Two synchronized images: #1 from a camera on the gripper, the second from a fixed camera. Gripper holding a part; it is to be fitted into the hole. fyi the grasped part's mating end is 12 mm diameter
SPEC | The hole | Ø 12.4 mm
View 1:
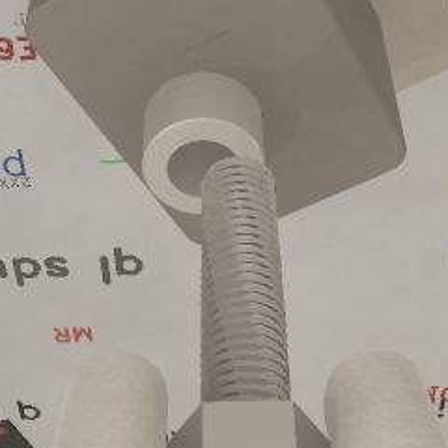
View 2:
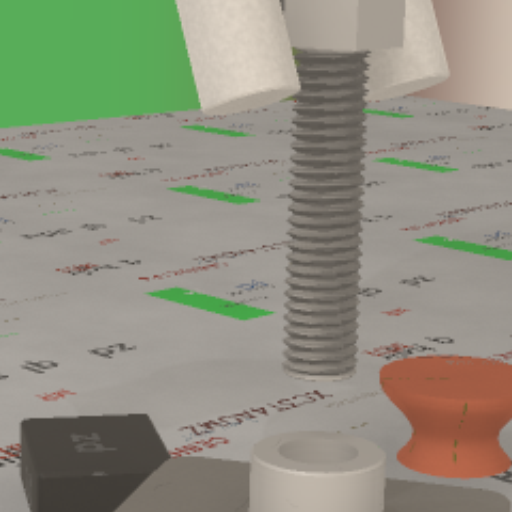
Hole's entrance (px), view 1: (203, 169)
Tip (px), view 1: (238, 183)
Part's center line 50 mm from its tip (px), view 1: (247, 439)
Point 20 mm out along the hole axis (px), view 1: (203, 251)
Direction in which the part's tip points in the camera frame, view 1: [0.00, -0.73, 0.68]
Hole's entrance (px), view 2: (318, 451)
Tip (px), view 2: (319, 372)
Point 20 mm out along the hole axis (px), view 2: (323, 325)
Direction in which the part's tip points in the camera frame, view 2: [-0.04, 0.98, 0.22]
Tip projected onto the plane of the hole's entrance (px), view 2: (317, 435)
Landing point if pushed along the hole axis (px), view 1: (236, 143)
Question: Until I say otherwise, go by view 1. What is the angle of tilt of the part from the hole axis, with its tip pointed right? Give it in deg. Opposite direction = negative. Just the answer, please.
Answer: 0
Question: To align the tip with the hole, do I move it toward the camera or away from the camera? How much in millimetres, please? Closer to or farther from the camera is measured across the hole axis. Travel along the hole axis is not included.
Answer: Away, 5.4 mm
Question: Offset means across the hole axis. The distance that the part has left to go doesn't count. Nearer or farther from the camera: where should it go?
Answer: farther
